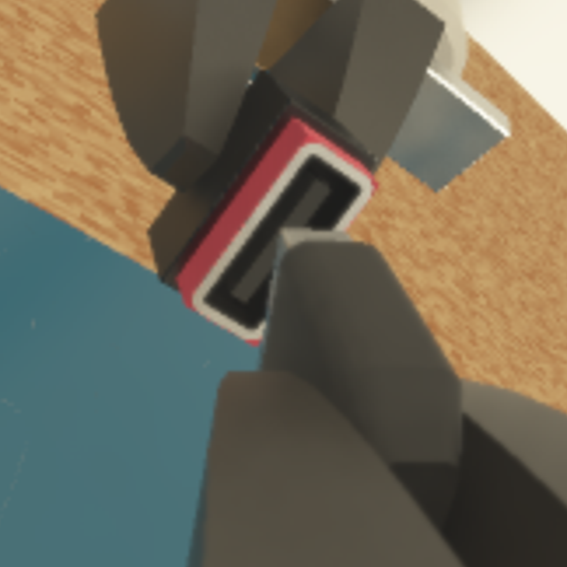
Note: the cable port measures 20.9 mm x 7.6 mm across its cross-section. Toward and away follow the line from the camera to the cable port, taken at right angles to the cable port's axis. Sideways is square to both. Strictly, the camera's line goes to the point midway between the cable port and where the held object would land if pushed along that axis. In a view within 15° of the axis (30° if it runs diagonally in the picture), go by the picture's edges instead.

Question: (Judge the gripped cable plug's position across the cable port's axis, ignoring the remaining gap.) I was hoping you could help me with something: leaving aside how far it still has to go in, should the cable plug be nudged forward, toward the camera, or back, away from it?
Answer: forward
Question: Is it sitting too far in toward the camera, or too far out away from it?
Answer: Too far out away from it
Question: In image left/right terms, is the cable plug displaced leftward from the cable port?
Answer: Yes
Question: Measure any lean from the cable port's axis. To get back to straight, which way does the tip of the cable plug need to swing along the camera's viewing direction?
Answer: Away from the camera
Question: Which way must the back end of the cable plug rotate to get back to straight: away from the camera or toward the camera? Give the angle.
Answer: Toward the camera, 4°
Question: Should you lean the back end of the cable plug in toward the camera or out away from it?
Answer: toward
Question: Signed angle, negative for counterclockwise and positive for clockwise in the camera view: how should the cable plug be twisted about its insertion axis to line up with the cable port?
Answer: 29°
